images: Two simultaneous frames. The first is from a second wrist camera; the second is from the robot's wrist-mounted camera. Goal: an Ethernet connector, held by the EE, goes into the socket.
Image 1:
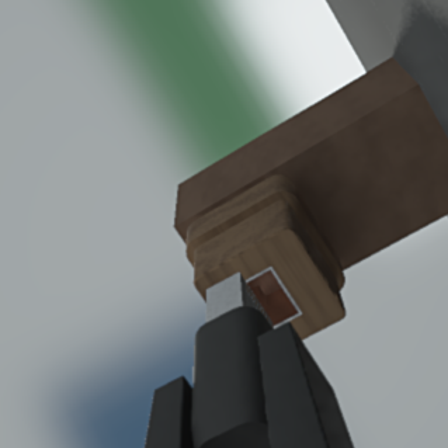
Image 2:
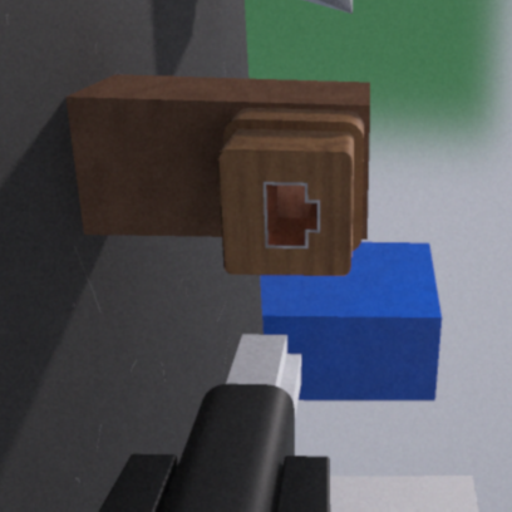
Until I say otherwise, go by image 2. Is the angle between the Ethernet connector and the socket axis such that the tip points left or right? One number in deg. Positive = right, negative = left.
0
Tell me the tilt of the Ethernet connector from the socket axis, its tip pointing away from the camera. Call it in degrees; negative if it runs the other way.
0
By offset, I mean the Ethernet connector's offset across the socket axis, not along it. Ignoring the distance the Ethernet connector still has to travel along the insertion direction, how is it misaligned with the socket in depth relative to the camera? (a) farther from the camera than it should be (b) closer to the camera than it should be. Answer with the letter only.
a
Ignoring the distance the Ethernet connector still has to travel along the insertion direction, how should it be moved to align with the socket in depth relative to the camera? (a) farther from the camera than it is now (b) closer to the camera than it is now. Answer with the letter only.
b
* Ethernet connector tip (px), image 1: (240, 305)
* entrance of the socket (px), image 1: (270, 299)
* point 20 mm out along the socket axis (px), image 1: (277, 348)
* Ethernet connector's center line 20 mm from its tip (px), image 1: (244, 366)
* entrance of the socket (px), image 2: (286, 215)
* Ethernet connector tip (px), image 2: (265, 366)
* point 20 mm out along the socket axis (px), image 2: (272, 260)
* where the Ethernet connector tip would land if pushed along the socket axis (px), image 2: (285, 287)
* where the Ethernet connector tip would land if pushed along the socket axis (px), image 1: (235, 243)
